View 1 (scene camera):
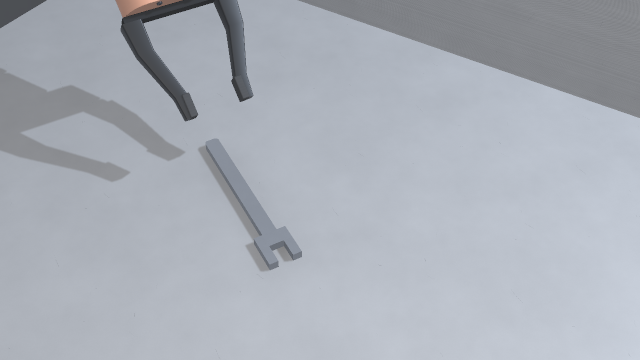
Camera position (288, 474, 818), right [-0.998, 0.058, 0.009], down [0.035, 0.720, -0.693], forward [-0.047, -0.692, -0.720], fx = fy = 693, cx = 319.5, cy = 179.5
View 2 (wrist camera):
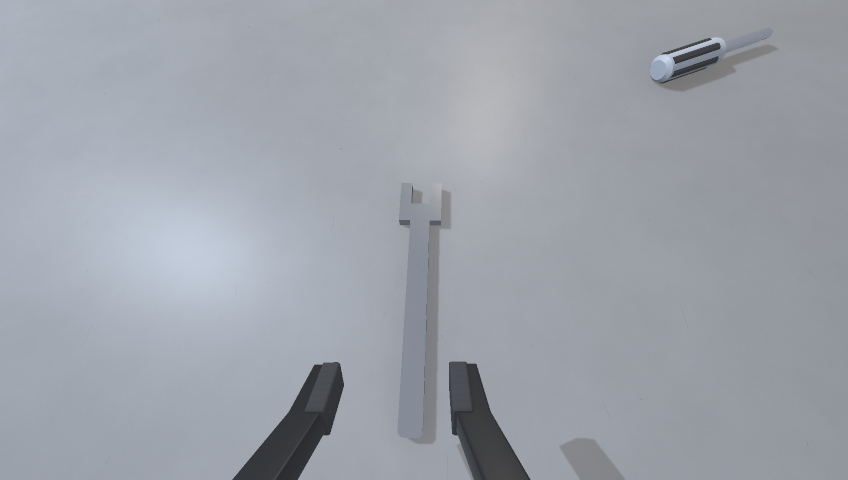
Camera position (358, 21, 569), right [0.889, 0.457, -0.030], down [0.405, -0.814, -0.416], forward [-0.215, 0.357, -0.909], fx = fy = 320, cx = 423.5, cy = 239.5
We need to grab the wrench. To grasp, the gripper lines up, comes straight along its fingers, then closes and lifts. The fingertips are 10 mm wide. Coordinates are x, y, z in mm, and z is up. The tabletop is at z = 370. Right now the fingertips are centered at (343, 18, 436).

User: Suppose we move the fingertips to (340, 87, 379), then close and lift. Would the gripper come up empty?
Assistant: Yes.
